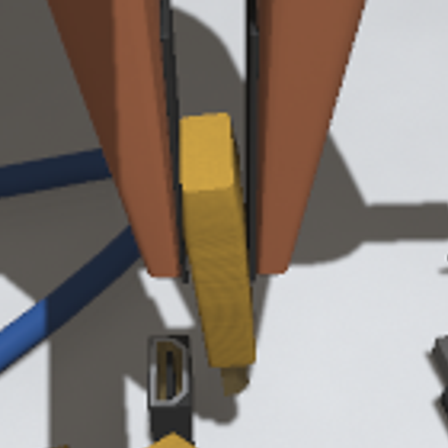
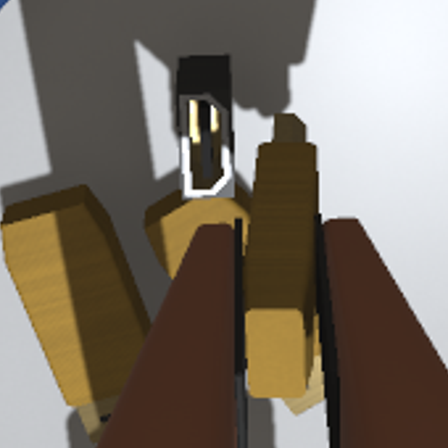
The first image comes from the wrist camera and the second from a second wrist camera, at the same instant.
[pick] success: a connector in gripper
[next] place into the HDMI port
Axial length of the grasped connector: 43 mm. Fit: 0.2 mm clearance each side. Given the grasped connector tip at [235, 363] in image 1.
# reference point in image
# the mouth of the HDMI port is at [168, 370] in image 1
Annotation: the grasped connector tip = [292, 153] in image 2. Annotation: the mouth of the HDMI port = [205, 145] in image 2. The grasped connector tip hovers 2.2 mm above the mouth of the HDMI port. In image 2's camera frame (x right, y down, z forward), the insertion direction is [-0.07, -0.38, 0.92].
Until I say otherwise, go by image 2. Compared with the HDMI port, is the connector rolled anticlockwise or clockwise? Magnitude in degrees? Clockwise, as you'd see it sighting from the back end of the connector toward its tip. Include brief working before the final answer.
Across its tip, its midline runs from [276, 153] to [307, 153]
Matched to the HDMI port, that would run from [276, 153] to [307, 153]
So it's rolled about 0°
Answer: 0 degrees
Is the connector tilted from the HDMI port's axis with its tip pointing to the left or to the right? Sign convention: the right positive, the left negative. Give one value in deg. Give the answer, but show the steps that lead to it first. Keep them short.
Tip at [292, 153]
30 mm back along its center line: [281, 284]
If it were straight, that would be at [300, 262]
The difference has a component of 19.5 px to the left
At about 8.03 px/mm, that's 19.5 / 8.03 = 2.4 mm
Its back end leans asin(2.4 / 30) = 5° that way, so its tip points to the right
Answer: 5
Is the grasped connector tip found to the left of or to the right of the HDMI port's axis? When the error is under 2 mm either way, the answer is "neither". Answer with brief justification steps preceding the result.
Tip at [292, 153], HDMI port at [205, 145]
Gap along the axis ≈ 2.2 mm
Pushed straight in, it lands at [291, 147]
Its miss has a component of 85.9 px to the right
Scale that way ≈ 6.93 px/mm
Offset = 85.9 / 6.93 = 12.4 mm
Answer: Right
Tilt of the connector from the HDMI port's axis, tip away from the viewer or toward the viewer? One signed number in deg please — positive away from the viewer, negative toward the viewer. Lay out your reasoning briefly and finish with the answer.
If it were straight, the connector would be seen about 27° from end-on
It's seen about 33° from end-on
Its back end leans 33 - 27 = 6° away from the viewer, so its tip points toward the viewer
Answer: -6
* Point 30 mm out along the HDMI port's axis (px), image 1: [151, 226]
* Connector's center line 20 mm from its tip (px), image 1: [224, 282]
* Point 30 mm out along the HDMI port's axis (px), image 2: [200, 252]
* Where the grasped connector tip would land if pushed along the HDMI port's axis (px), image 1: [235, 371]
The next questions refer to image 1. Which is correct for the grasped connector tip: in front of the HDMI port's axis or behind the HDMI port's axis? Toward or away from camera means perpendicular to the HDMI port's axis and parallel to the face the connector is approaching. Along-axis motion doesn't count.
In front
